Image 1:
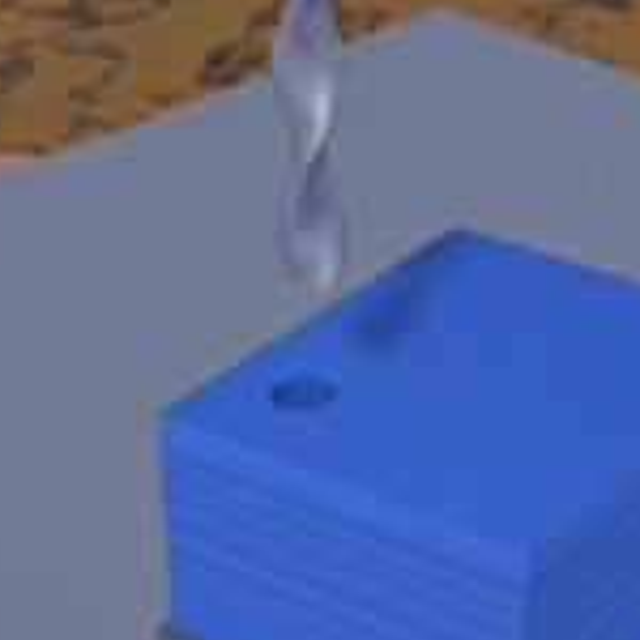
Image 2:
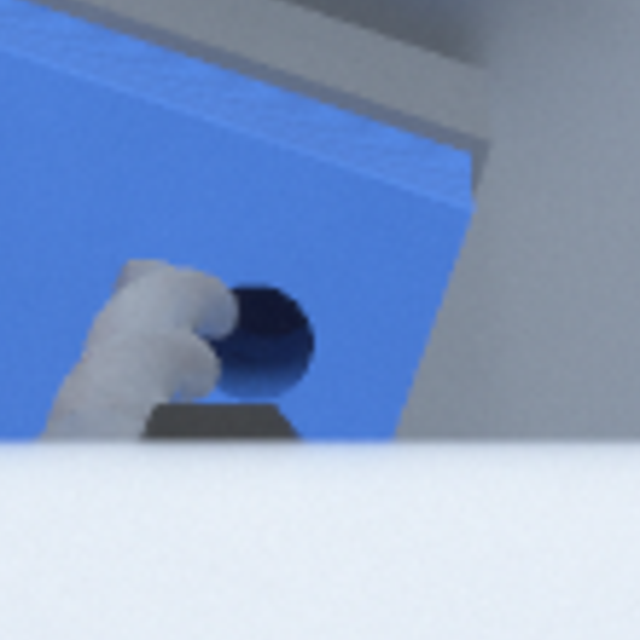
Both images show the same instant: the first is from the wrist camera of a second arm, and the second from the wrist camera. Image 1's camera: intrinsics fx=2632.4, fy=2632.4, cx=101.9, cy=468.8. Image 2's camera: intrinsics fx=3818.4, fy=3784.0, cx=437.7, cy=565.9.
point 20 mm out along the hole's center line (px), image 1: (297, 230)
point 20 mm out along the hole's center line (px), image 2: (237, 403)
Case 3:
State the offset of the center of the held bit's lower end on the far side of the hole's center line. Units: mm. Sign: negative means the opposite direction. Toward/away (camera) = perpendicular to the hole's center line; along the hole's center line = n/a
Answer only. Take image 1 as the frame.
-6.8
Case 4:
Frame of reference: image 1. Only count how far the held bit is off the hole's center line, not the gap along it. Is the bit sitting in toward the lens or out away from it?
in
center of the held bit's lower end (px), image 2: (176, 298)
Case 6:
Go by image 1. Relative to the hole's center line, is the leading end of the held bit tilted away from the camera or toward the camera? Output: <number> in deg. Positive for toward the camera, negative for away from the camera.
0.0
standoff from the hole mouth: 17.7 mm
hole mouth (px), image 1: (302, 393)
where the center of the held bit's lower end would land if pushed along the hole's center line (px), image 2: (195, 252)
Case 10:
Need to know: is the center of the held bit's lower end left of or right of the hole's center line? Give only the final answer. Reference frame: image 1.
right
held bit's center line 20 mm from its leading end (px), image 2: (152, 359)
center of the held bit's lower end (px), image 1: (312, 278)
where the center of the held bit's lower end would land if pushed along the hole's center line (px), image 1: (316, 423)
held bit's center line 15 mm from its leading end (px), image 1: (308, 147)
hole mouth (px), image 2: (253, 343)
